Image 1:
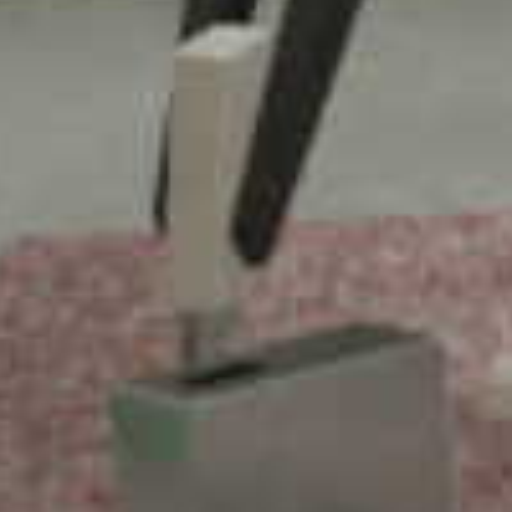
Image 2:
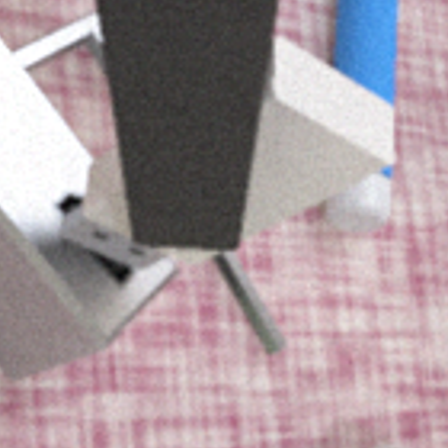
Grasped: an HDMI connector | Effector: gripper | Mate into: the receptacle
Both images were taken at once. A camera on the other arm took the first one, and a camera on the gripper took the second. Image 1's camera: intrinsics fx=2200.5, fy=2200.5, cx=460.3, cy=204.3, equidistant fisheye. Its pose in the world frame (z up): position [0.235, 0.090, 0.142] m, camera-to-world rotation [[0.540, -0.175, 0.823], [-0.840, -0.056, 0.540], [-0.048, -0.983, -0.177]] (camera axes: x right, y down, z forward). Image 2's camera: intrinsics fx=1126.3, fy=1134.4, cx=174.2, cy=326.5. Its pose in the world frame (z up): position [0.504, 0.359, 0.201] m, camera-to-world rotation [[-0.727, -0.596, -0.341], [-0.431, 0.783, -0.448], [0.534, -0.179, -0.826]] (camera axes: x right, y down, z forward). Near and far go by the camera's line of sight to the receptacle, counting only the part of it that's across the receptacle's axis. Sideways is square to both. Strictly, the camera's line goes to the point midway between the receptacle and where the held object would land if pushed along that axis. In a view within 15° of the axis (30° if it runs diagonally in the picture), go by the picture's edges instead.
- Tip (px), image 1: (211, 349)
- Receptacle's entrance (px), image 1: (223, 375)
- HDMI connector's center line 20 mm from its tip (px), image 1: (216, 214)
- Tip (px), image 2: (102, 239)
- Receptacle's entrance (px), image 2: (98, 235)
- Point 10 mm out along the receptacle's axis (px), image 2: (134, 217)
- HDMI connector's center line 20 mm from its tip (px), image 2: (194, 185)
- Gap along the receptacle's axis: 3.4 mm
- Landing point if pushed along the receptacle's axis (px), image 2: (90, 245)
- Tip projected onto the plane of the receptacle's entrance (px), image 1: (213, 373)

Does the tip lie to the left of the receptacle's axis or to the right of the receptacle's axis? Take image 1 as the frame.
Left

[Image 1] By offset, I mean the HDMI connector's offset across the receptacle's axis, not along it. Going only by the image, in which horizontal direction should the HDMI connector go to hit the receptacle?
Rightward

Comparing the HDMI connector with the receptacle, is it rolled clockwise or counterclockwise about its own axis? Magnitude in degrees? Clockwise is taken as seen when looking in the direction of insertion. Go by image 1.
34 deg counterclockwise

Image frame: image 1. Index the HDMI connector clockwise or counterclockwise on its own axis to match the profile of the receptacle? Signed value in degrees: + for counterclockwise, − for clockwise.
-34

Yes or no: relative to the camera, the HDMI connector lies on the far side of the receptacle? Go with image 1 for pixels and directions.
Yes

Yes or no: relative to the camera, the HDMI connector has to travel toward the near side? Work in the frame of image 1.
Yes

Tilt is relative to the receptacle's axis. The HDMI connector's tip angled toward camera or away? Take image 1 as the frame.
away

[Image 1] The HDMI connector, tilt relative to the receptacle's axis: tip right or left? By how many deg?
6 deg left

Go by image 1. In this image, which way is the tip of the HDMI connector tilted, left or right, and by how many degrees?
Left, 6 degrees
